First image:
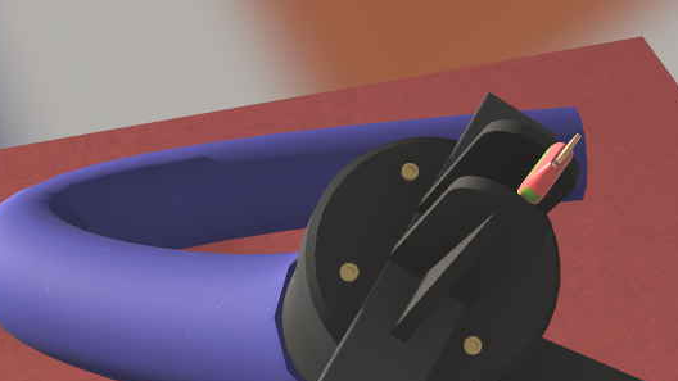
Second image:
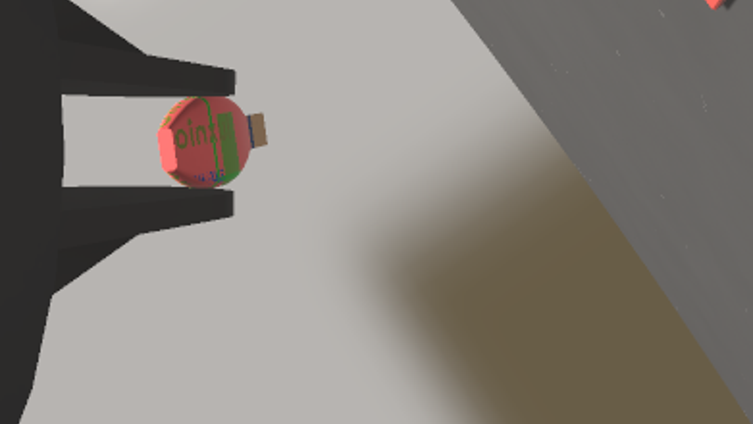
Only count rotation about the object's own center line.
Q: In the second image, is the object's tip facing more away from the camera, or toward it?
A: away

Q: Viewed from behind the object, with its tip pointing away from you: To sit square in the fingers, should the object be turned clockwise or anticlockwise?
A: clockwise

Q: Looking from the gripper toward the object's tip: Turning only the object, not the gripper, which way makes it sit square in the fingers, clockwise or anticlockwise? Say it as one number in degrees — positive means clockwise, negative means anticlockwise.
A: 7

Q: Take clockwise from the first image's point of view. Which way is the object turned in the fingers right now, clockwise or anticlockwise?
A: clockwise

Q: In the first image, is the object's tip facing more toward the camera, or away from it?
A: toward
